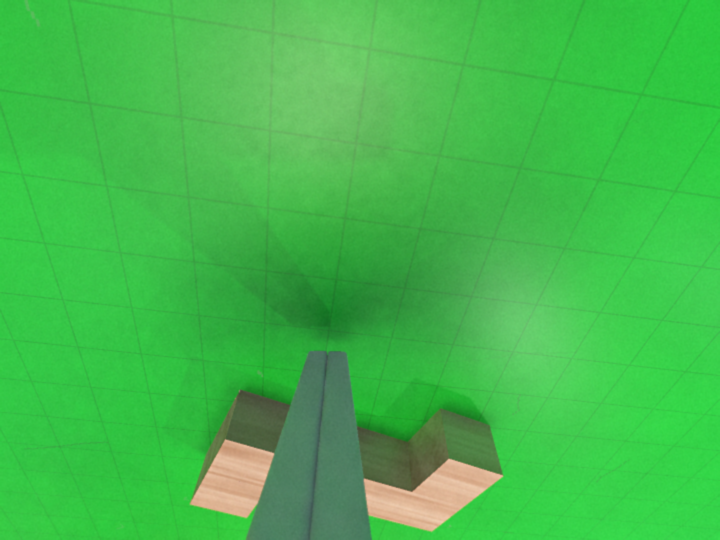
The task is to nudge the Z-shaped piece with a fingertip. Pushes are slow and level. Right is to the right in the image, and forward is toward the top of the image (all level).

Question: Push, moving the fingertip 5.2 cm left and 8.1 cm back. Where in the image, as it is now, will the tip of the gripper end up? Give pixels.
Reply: (218, 486)

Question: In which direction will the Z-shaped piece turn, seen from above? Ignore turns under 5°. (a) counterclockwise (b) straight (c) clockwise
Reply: a
